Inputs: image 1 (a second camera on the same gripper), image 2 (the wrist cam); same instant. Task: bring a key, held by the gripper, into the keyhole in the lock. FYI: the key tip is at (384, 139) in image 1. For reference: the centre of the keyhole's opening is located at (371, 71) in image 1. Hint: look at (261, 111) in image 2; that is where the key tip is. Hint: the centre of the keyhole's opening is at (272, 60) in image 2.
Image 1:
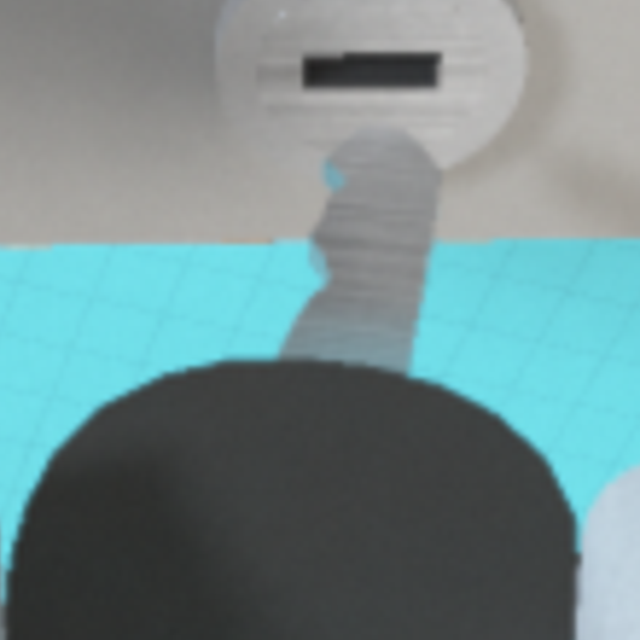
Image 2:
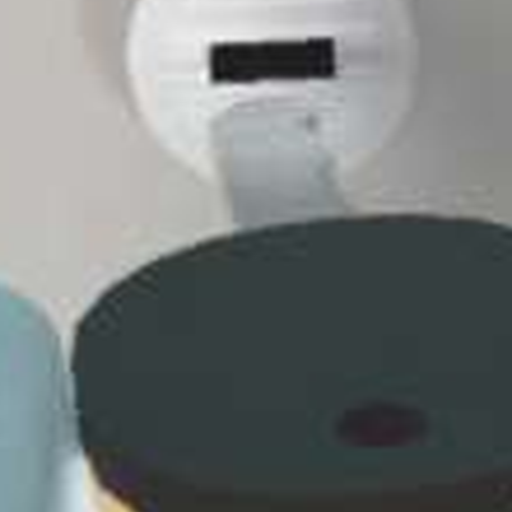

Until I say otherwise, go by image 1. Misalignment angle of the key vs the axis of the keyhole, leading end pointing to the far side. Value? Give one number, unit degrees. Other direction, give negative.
-0.1

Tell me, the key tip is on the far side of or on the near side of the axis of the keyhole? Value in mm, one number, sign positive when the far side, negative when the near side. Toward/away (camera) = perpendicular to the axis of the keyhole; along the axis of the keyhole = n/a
-0.4

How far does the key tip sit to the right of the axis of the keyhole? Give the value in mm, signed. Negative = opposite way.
0.4

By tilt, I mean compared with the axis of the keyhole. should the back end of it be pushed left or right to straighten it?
right

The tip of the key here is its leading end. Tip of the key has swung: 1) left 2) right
2

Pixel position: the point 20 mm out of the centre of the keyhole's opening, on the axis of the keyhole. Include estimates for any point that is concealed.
(390, 324)

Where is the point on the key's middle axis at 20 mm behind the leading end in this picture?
(331, 409)

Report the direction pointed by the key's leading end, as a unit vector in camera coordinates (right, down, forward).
[0.12, -0.70, 0.70]

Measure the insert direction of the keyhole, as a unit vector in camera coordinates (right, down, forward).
[-0.06, -0.70, 0.71]

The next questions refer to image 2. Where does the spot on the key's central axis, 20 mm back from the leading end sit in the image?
(315, 262)

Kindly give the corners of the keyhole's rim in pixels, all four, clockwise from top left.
(206, 43), (334, 36), (337, 78), (210, 84)

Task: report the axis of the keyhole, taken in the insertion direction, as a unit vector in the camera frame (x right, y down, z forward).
[0.05, -0.61, 0.79]

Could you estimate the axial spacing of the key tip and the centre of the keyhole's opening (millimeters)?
6.3

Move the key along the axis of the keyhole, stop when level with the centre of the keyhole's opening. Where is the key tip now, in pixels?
(265, 68)

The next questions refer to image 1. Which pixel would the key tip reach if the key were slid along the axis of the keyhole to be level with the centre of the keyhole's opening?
(378, 65)

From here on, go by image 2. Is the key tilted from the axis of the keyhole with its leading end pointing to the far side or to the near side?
far side
